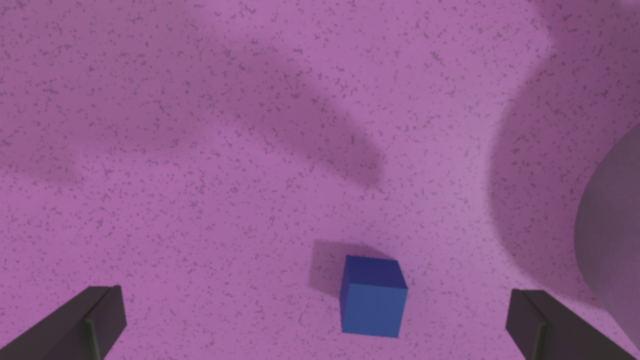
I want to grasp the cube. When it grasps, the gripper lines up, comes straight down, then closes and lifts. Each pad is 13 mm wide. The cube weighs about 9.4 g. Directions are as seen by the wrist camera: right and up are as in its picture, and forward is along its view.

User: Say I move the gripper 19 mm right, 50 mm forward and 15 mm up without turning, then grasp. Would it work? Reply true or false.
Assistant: false
